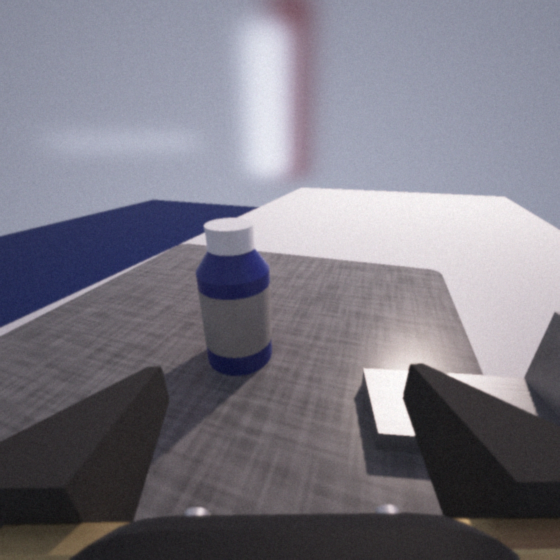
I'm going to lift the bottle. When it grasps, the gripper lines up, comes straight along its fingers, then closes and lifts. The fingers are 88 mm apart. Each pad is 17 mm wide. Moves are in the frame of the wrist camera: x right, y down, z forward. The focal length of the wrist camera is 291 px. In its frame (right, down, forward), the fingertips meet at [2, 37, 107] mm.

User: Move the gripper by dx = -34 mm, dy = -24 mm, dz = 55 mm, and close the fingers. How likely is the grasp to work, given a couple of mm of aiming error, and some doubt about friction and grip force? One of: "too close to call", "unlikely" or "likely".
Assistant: unlikely
